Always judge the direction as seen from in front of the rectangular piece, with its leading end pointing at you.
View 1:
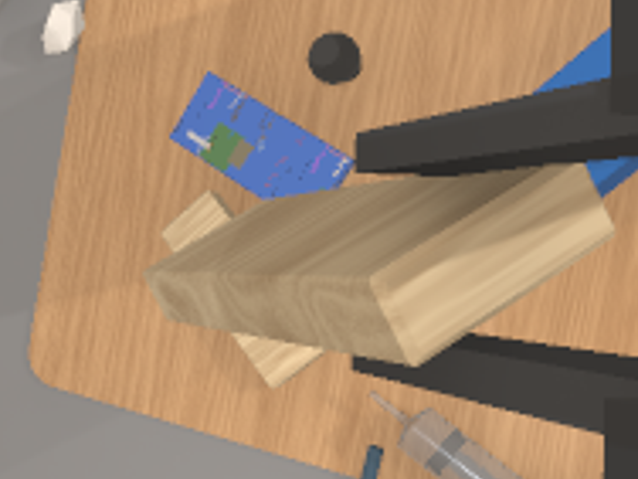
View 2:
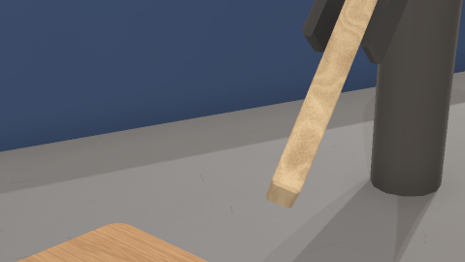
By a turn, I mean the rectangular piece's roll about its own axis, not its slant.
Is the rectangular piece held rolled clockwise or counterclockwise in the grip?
Clockwise
